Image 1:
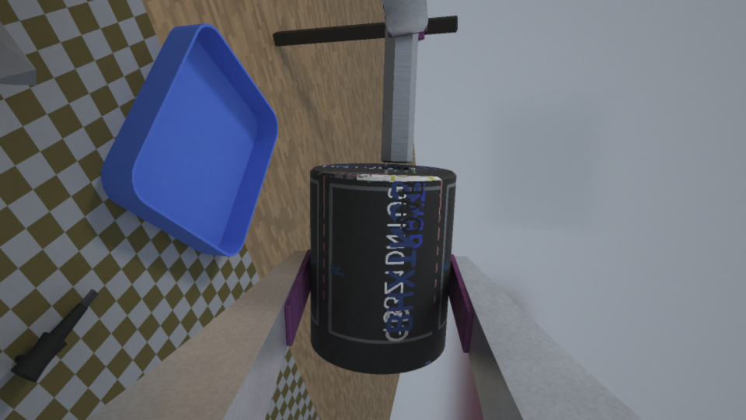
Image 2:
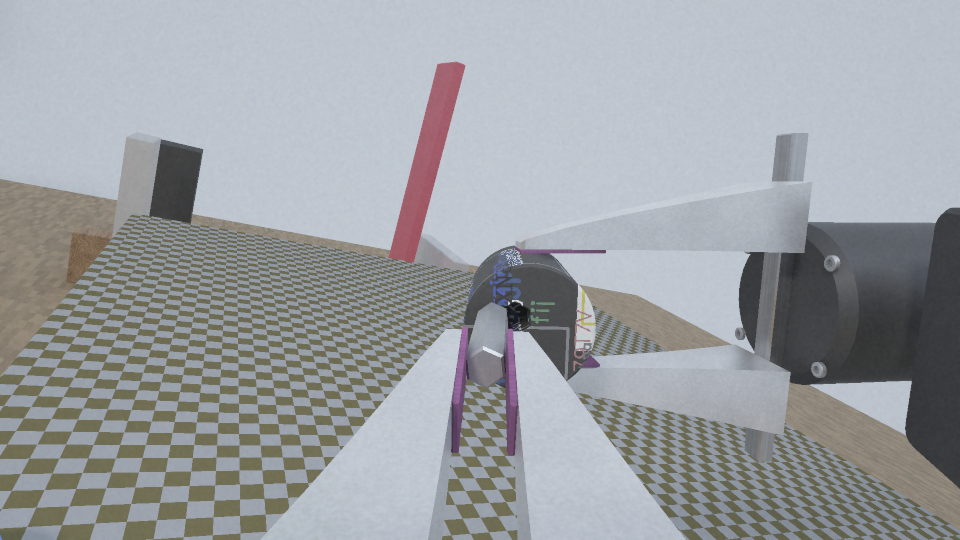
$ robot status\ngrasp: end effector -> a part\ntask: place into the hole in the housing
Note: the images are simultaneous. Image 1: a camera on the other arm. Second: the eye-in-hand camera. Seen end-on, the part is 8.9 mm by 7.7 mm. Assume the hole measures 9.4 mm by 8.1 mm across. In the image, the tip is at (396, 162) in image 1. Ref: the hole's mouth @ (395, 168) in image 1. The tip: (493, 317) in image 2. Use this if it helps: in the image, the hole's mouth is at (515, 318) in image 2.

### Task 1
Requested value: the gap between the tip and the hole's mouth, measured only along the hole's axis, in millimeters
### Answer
1 mm
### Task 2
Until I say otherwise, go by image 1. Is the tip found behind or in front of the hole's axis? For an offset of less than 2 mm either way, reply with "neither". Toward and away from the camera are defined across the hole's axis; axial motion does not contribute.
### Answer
behind
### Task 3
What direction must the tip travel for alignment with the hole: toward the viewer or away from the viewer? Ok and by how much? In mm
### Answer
toward, 6 mm
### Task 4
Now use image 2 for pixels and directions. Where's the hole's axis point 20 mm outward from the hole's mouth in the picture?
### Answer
(518, 340)
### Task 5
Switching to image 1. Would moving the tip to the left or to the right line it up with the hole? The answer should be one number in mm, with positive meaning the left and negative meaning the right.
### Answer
0
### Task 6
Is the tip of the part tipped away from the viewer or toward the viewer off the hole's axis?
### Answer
toward
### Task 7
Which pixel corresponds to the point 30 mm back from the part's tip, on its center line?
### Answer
(401, 49)
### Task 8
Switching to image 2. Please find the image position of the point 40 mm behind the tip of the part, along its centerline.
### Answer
(485, 367)
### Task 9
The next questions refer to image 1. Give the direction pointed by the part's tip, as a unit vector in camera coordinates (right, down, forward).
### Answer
[-0.03, 0.99, 0.15]
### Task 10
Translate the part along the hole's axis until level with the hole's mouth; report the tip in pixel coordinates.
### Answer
(396, 166)
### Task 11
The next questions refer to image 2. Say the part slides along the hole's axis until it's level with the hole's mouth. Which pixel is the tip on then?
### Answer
(493, 316)
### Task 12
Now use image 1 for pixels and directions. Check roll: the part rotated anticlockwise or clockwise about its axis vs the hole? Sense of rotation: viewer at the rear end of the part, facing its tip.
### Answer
anticlockwise
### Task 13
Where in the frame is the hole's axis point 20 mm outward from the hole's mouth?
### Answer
(398, 89)
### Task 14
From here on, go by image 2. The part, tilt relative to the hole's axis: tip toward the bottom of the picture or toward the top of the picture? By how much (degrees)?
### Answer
0 degrees
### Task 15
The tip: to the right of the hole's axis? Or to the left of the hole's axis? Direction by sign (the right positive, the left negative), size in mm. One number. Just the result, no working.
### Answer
-6
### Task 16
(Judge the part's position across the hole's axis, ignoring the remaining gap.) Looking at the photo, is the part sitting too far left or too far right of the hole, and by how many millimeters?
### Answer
Too far left, 6 mm
